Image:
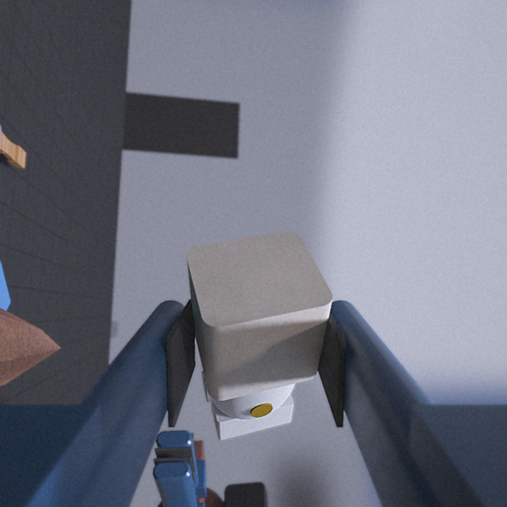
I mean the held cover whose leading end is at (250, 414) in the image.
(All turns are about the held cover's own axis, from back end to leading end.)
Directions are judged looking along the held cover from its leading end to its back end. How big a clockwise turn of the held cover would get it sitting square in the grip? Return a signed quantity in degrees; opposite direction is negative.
-16
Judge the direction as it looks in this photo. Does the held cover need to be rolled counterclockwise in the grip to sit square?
no
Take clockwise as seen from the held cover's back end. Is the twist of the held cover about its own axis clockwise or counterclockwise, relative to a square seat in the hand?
counterclockwise
